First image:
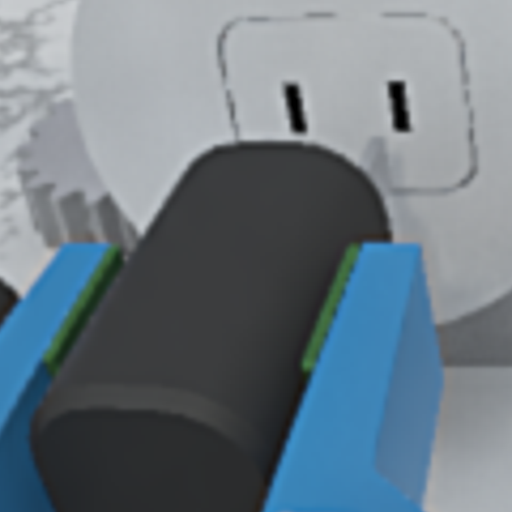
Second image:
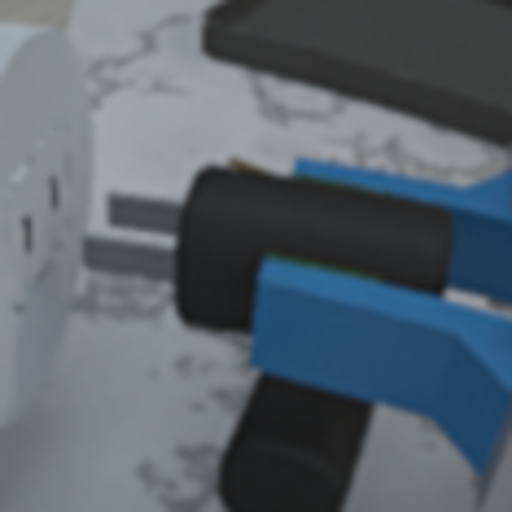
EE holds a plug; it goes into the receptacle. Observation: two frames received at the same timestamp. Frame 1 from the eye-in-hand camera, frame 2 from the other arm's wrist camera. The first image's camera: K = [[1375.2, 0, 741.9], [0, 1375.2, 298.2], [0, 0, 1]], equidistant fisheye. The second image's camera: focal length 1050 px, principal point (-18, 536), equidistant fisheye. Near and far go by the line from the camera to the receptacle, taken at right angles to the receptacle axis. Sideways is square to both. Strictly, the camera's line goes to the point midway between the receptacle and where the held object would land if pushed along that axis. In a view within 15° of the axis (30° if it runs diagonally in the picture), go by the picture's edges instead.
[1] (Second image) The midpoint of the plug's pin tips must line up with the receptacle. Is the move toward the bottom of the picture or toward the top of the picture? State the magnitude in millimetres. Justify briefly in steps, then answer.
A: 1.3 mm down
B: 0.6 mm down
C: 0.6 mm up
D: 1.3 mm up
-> Tip at (96, 228), receptacle at (41, 212)
Gap along the axis ≈ 9.1 mm
Pushed straight in, it lands at (41, 220)
Its miss has a component of 7.9 px toward the bottom of the picture
Scale that way ≈ 6.15 px/mm
Offset = 7.9 / 6.15 = 1.3 mm
Answer: D
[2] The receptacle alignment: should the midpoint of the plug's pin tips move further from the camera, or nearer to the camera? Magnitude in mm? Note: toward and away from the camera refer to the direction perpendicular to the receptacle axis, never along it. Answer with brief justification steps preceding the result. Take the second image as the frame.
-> The second image: tip at (96, 228), receptacle at (41, 212)
The first image: tip at (328, 160), receptacle at (346, 107)
Let g be the gap along the axis, d the offset away from the second image's camera, and s the offset downward in the second image
s ≈ 1.3 mm
In the second image it looks 8.9 mm out along the axis: 0.95 g + 0.3 d = 8.9
In the first image it looks 0.9 mm across the axis (right is positive): 1.0 d - 0.04 s = 0.9
Solving: g = 9.1 mm, d = 1.0 mm
Answer: 1.0 mm nearer
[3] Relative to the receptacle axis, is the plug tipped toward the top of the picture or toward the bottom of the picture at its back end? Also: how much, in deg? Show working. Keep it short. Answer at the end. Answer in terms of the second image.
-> Tip at (96, 228)
50 mm back along its center line: (411, 283)
If it were straight, that would be at (410, 289)
The difference has a component of 5.6 px toward the top of the picture
At about 6.57 px/mm, that's 5.6 / 6.57 = 0.9 mm
Its back end leans asin(0.9 / 50) = 1° that way, so its tip points toward the bottom of the picture
Answer: 1 deg up
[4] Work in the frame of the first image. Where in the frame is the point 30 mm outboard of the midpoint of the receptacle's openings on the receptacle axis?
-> (270, 259)
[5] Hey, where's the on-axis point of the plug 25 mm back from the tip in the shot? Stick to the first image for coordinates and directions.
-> (261, 293)
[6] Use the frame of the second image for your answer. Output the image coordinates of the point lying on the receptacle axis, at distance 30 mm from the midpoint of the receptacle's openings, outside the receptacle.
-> (226, 242)
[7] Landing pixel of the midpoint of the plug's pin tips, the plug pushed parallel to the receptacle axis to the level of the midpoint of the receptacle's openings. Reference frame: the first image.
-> (348, 119)
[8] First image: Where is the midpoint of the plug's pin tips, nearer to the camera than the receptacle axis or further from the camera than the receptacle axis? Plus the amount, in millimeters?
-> 1.3 mm further
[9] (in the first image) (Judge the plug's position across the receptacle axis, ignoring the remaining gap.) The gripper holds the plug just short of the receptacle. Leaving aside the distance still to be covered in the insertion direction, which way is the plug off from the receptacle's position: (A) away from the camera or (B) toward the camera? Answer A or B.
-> A
